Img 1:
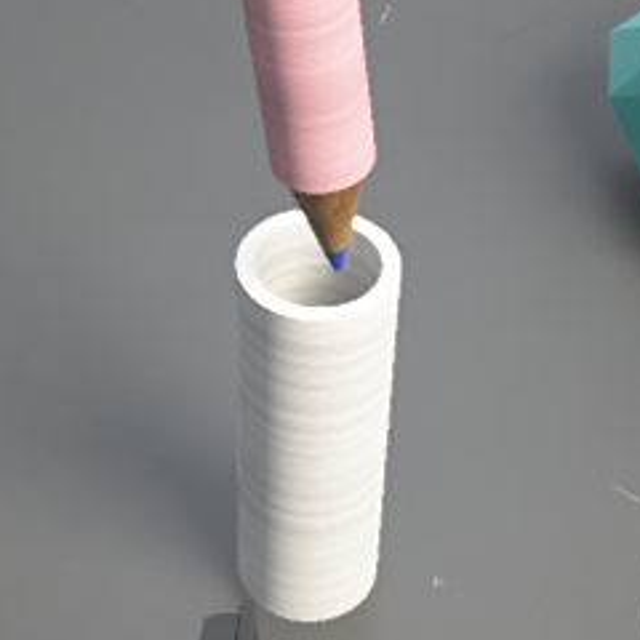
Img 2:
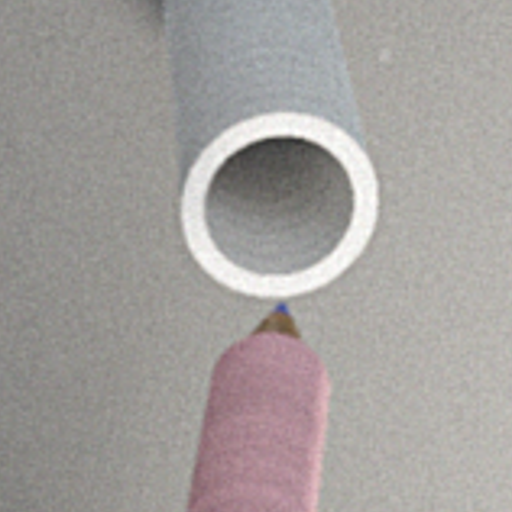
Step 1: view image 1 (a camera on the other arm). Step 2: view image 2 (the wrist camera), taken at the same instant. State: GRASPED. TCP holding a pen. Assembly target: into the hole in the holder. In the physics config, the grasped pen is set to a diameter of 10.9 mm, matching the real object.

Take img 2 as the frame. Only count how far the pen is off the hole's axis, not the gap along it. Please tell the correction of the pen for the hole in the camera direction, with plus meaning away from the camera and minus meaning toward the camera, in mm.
-7.5 mm
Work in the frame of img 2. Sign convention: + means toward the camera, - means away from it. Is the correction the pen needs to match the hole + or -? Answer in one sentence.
The correction is +.
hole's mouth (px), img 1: x=318, y=263
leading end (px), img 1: x=337, y=267
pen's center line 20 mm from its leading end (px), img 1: x=318, y=127
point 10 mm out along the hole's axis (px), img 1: x=320, y=196
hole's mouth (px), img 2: x=279, y=207
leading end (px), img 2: x=281, y=307
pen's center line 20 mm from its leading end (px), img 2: x=266, y=407
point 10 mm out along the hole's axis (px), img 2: x=286, y=252
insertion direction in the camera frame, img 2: [0.01, -0.63, 0.77]
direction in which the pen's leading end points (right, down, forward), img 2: [0.15, -0.63, 0.76]
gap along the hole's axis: 6.2 mm
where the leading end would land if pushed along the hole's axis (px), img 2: x=277, y=279
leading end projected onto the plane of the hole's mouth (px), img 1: x=335, y=308
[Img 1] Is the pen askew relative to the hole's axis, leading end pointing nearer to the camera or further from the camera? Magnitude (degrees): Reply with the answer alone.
2 degrees further
